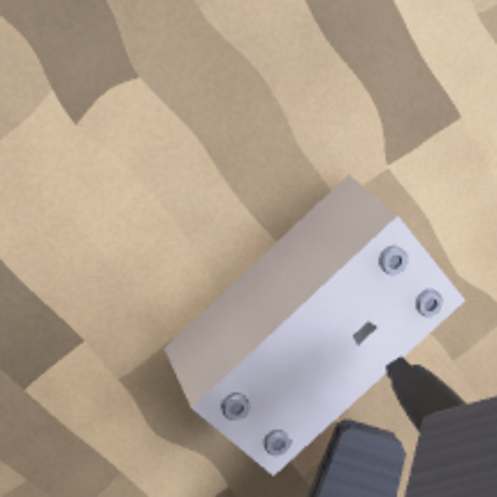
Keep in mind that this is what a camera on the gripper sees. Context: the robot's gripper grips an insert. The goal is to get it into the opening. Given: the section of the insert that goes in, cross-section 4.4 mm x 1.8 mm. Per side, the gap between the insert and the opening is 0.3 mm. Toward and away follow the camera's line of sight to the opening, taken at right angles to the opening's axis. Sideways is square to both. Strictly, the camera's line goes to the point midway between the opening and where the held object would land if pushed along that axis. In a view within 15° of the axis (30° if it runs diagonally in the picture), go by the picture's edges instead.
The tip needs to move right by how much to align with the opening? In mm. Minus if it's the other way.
-0.5
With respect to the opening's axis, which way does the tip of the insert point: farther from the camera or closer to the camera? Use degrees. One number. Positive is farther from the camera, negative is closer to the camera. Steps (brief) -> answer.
If it were straight, the insert would be seen about 35° from end-on
It's seen about 35° from end-on
Its back end leans 35 - 35 = 0°
So: 0
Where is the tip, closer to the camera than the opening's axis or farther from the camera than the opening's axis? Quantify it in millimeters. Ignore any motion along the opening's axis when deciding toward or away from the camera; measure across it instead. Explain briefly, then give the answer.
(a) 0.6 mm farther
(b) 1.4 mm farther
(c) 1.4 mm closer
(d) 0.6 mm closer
Tip at [395, 364], opening at [364, 332]
Gap along the axis ≈ 12.0 mm
Pushed straight in, it lands at [370, 335]
Its miss has a component of 6.4 px farther from the camera
Scale that way ≈ 4.64 px/mm
Offset = 6.4 / 4.64 = 1.4 mm
So: b
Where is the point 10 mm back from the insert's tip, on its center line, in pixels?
[418, 390]
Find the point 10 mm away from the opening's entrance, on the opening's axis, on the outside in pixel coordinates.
[384, 356]
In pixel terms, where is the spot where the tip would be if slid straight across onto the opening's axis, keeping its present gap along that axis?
[388, 361]
